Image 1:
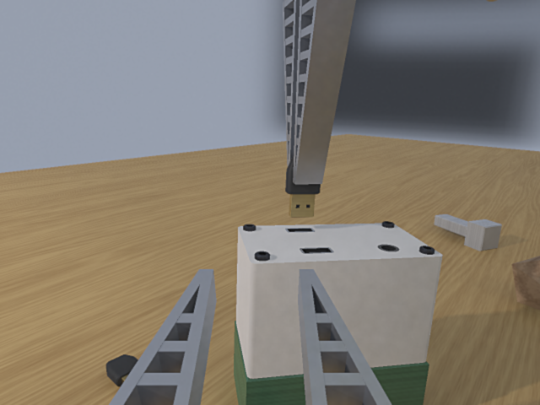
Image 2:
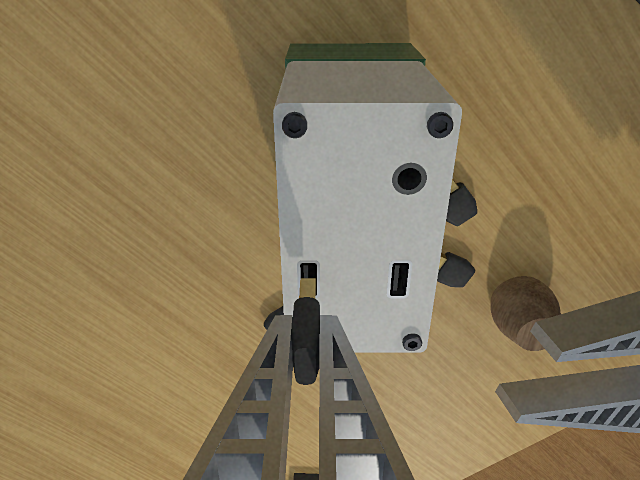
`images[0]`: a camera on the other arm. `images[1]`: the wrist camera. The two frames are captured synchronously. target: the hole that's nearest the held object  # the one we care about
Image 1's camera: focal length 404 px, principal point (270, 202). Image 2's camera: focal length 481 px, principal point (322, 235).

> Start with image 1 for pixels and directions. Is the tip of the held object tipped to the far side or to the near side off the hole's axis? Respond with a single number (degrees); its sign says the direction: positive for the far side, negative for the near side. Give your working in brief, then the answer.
Tip at (301, 216)
10 mm back along its center line: (302, 196)
If it were straight, that would be at (302, 196)
The difference has a component of 0.0 px to the far side
At about 0.47 px/mm, that's 0.0 / 0.47 = 0.0 mm
Its rear end leans asin(0.0 / 10) = 0° that way
Final answer: 0

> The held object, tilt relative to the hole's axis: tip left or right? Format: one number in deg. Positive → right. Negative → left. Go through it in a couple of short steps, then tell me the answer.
Tip at (301, 216)
10 mm back along its center line: (302, 196)
If it were straight, that would be at (302, 196)
The difference has a component of 0.1 px right
At about 2.01 px/mm, that's 0.1 / 2.01 = 0.0 mm
Its rear end leans asin(0.0 / 10) = 0° that way
Final answer: 0

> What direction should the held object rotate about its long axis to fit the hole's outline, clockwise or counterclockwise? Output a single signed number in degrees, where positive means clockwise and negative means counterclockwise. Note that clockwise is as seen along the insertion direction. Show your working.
Across its tip, its midline runs from (289, 216) to (312, 215)
Matched to the hole, that would run from (289, 216) to (312, 215)
So it's rolled about 0°
Final answer: 0
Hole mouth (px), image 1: (300, 230)
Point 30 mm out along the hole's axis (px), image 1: (303, 172)
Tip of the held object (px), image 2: (308, 294)
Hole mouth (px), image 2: (308, 279)
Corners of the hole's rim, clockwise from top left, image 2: (300, 263), (316, 263), (317, 295), (301, 295)
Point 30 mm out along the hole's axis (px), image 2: (306, 347)
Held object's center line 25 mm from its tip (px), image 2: (305, 354)
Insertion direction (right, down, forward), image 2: [0.00, -0.51, 0.86]
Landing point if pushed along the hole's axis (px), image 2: (308, 279)
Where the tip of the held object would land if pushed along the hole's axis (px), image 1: (300, 230)
